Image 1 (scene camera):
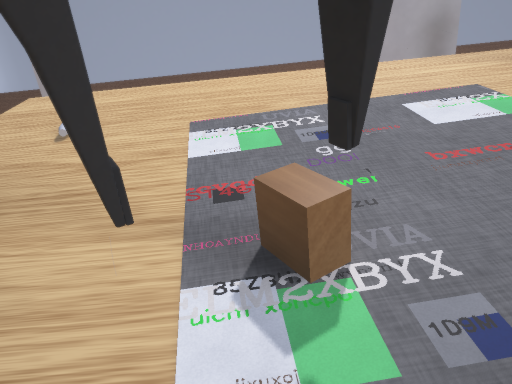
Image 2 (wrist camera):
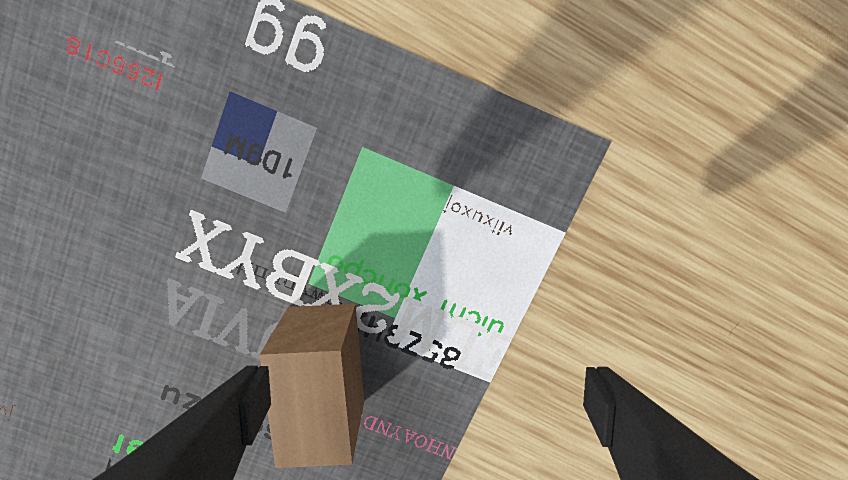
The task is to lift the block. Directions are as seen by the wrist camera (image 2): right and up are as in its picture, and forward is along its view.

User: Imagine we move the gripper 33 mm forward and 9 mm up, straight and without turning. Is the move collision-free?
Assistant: No
